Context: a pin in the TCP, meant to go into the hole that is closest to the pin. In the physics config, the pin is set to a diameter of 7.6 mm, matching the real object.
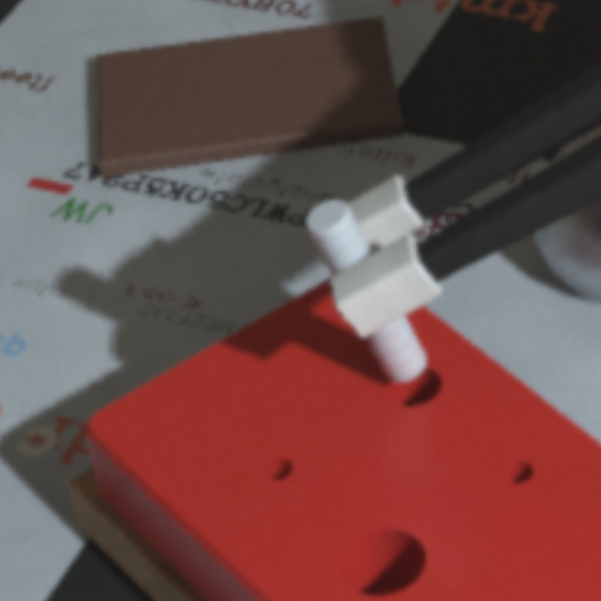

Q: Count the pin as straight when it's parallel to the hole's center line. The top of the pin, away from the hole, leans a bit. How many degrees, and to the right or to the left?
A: 15° to the left
